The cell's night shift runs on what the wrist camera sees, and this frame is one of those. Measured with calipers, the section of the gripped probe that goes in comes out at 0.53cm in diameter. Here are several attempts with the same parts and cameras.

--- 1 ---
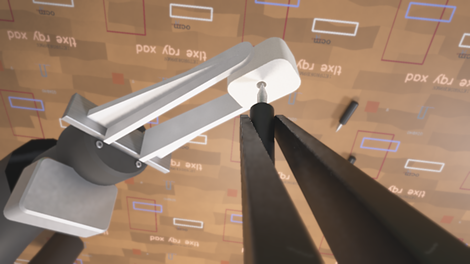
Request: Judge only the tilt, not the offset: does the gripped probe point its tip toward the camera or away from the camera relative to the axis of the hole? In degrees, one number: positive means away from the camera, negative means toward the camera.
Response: -2

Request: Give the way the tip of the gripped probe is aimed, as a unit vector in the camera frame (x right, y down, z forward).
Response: [0.07, -0.82, 0.56]

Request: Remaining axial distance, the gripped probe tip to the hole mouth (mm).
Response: 2 mm

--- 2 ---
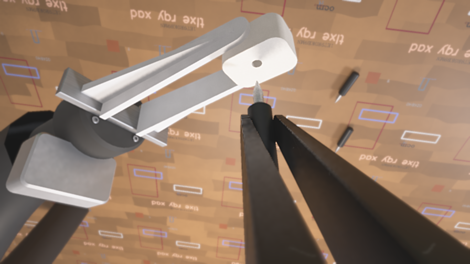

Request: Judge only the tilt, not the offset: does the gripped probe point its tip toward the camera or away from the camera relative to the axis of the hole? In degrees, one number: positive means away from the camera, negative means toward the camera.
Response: 0

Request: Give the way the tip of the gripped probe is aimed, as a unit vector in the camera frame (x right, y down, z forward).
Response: [-0.03, -0.87, 0.50]

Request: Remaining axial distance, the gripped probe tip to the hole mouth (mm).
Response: 9 mm
